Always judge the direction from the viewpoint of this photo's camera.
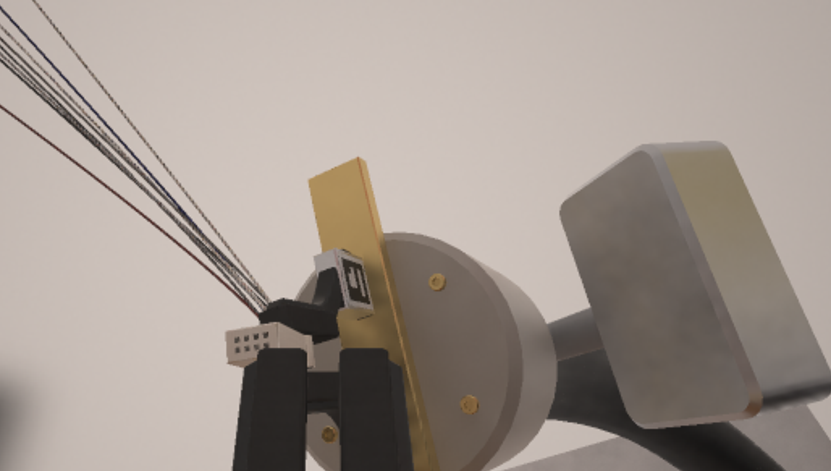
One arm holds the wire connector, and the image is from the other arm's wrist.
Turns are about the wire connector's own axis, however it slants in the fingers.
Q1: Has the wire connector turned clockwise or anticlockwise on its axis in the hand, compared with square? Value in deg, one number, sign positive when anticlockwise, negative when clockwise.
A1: -5
